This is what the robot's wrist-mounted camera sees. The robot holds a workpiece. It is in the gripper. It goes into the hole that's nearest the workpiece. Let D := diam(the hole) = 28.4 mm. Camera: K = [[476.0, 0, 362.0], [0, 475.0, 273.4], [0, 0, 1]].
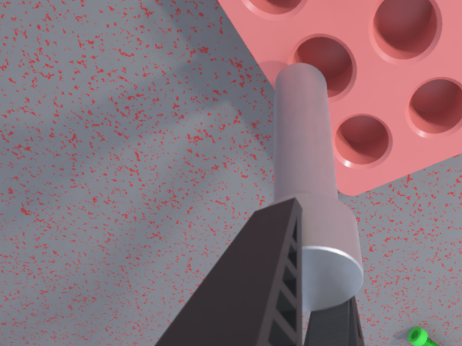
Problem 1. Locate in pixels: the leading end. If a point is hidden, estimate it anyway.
(300, 87)

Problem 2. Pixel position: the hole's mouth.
(322, 70)

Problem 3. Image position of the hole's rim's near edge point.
(328, 39)

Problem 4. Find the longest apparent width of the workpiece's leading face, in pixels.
52 px

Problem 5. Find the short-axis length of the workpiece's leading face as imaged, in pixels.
46 px

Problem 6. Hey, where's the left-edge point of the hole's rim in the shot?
(291, 62)

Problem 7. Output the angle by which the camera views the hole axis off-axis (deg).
22 degrees

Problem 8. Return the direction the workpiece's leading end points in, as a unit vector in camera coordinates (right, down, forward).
[-0.10, -0.80, 0.59]

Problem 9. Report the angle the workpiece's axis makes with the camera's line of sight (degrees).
32 degrees

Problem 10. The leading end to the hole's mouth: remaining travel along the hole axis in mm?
9.8 mm

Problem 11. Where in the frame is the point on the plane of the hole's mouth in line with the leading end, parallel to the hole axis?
(302, 78)

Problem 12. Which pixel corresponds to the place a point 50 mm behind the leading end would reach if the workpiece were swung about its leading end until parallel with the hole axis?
(288, 143)

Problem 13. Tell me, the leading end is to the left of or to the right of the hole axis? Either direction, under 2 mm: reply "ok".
left

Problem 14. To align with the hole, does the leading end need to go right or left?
right

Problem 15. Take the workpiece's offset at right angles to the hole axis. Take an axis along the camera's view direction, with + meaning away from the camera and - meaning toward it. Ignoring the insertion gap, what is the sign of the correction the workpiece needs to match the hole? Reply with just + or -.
-

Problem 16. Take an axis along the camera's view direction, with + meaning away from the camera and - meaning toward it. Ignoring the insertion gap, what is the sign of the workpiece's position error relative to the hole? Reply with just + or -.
+

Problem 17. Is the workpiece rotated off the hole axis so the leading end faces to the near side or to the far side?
near side

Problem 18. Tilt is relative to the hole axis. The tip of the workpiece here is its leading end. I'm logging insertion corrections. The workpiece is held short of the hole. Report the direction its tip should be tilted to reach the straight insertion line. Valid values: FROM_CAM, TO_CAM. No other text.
FROM_CAM
